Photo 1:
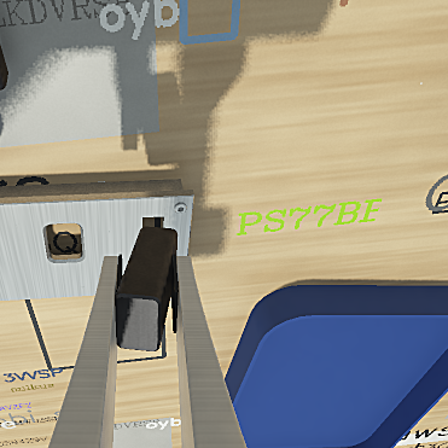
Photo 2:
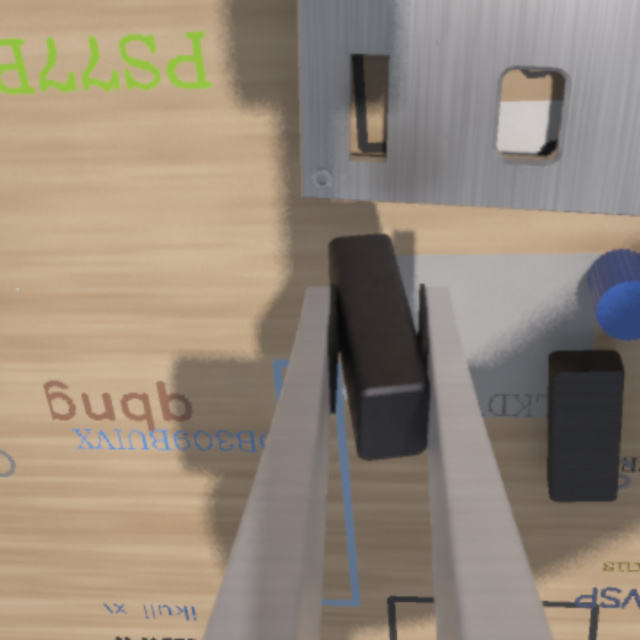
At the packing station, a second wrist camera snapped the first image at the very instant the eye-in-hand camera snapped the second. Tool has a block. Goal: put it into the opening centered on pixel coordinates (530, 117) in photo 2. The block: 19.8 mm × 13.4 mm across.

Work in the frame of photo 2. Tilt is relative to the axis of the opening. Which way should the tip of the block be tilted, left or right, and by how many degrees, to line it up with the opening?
Right, 15 degrees
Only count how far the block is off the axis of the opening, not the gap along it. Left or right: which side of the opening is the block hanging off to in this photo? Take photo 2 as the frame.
left
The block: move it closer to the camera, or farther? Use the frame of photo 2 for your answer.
Closer
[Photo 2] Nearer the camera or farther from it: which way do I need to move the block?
Nearer the camera.
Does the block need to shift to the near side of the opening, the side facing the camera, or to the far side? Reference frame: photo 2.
near
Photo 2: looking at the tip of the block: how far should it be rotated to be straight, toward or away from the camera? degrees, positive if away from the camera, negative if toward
+15°
